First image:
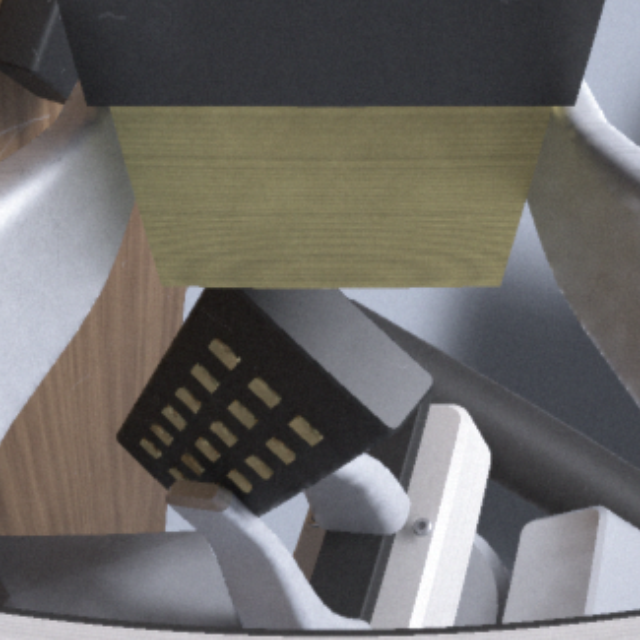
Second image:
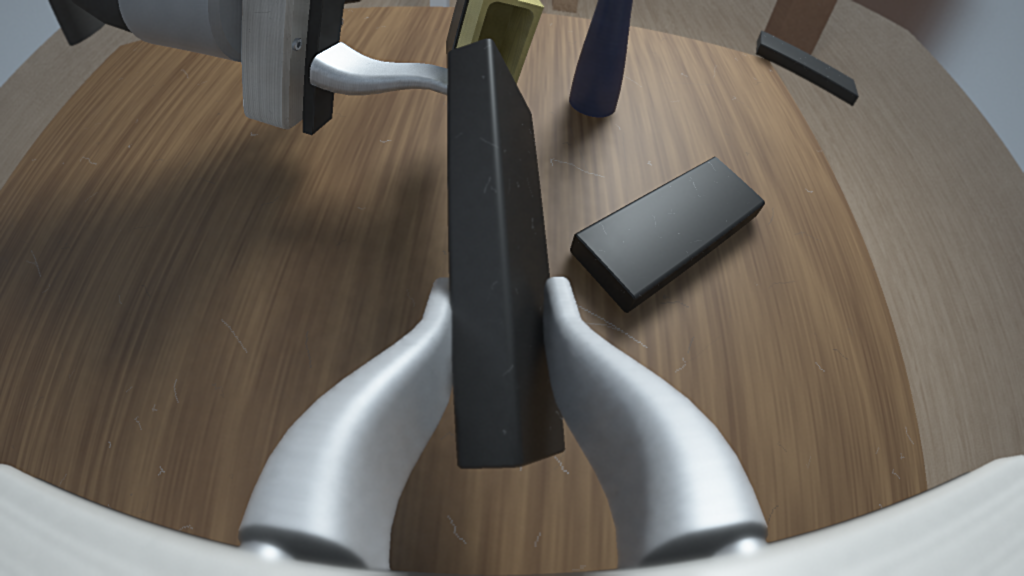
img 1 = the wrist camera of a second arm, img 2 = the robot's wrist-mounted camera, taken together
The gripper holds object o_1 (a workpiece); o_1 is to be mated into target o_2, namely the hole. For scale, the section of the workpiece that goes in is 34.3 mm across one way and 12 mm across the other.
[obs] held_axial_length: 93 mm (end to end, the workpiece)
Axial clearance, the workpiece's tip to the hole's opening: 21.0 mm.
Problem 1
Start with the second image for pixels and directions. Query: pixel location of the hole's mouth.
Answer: (496, 58)
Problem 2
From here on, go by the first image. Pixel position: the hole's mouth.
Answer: (331, 225)
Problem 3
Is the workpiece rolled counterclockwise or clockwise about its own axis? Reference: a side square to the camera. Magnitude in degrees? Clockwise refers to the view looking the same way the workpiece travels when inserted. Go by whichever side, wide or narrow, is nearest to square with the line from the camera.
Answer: 0°
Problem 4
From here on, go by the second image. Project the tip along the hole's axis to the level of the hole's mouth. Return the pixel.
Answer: (486, 56)
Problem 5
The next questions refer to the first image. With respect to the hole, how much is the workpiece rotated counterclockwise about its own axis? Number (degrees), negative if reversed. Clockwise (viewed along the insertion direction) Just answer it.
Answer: 38
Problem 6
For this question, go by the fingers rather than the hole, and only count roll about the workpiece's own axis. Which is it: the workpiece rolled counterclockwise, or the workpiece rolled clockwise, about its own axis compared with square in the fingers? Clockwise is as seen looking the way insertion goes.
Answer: Counterclockwise
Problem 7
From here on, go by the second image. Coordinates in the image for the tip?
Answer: (493, 85)
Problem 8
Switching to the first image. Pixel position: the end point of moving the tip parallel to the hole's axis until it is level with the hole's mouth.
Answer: (328, 246)
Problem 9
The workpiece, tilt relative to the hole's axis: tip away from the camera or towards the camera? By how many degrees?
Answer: Towards, 4°
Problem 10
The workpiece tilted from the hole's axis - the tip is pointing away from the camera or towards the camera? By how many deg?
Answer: Towards, 4°
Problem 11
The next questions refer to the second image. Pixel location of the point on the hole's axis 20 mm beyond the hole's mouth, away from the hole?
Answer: (503, 85)
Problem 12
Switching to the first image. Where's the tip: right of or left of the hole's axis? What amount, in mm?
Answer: 0 mm
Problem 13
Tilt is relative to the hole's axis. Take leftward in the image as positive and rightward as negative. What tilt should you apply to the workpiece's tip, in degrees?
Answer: 21°
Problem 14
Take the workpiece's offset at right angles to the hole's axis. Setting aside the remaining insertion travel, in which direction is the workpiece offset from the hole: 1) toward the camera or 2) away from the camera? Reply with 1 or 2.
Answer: 1
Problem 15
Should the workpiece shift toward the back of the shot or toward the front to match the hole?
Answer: Toward the back
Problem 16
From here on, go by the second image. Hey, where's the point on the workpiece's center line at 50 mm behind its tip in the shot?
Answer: (505, 256)
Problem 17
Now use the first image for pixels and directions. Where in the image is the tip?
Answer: (329, 326)
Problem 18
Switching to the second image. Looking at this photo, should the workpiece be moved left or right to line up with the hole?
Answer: It should be moved right.
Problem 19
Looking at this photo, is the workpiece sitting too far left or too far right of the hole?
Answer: It's sitting too far left.
